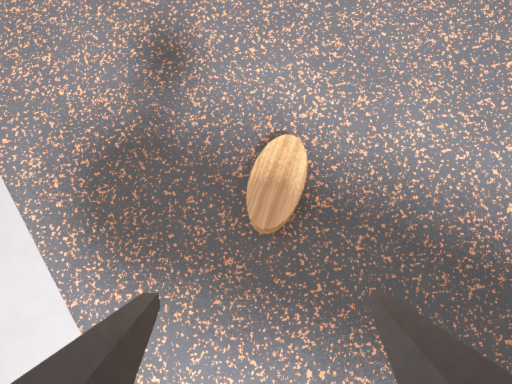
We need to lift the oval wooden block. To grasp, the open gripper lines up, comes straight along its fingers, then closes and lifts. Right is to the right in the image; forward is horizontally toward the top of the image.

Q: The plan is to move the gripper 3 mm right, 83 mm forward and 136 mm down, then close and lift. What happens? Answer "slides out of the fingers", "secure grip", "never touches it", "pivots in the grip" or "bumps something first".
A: secure grip

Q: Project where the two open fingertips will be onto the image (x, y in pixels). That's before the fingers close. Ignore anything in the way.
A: (219, 184) and (315, 183)
